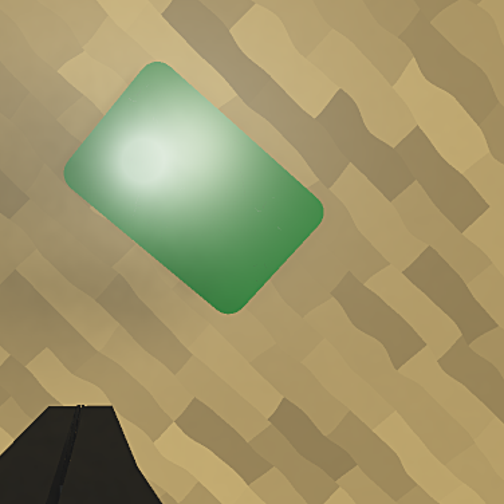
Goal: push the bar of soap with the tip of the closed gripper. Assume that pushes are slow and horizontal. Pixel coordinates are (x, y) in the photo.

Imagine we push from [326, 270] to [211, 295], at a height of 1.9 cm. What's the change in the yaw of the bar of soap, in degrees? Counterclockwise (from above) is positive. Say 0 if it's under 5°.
-25
